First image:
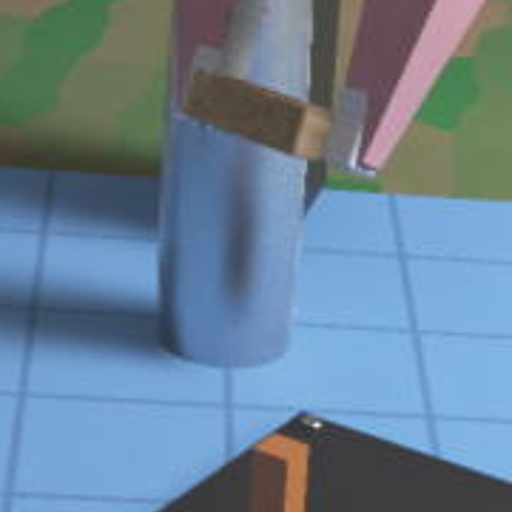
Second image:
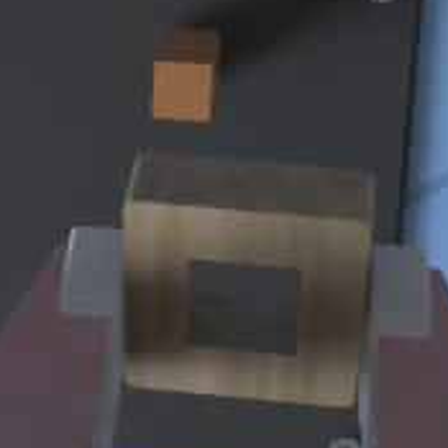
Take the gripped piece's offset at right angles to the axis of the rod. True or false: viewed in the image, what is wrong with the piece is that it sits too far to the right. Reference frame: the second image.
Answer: True
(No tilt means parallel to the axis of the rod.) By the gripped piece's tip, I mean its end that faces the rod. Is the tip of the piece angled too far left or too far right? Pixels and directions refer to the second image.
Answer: Too far right
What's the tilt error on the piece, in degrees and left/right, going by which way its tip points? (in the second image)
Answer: 4° right
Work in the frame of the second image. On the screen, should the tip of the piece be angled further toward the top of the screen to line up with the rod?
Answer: No
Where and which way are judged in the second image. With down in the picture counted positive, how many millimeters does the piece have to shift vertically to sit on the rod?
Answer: -5 mm
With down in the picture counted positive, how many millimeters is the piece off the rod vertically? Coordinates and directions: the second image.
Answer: 5 mm
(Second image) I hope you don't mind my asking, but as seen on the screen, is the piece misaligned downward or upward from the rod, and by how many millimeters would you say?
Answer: Downward, 5 mm
